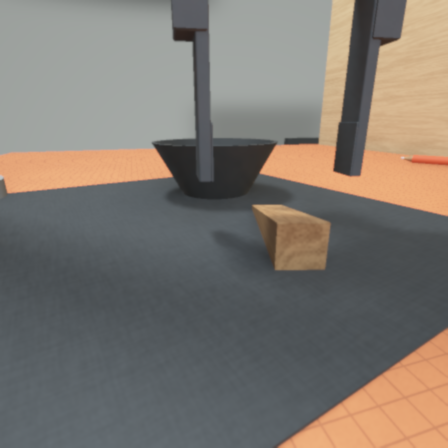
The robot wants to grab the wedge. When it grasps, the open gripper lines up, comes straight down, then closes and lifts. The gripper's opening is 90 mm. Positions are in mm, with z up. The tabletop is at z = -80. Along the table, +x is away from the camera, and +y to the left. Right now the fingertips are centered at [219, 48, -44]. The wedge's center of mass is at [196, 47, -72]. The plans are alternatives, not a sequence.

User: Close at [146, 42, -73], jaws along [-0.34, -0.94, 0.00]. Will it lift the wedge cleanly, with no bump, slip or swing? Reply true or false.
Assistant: false

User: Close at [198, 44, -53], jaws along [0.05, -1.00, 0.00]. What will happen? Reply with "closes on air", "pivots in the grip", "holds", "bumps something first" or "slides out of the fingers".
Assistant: closes on air

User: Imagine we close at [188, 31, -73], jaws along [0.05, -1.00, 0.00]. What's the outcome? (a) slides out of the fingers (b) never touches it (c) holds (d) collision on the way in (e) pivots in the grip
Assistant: c
